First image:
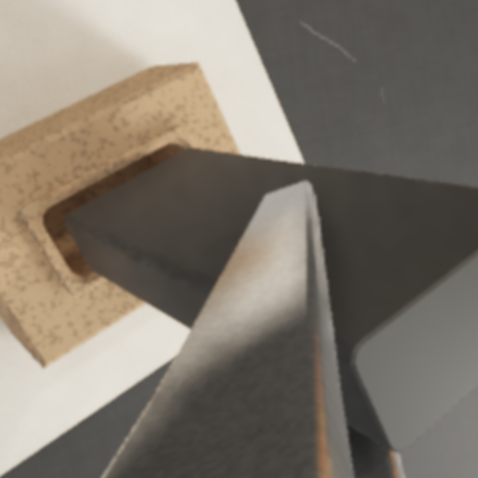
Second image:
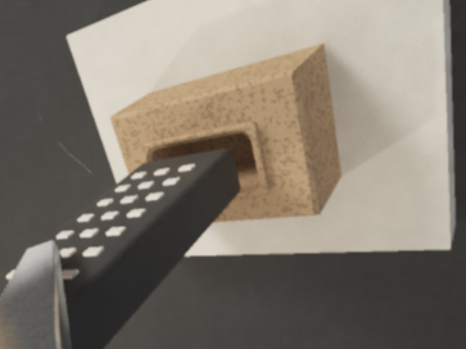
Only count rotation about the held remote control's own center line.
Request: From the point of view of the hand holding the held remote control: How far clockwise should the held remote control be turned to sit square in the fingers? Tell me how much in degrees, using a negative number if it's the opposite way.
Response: 0
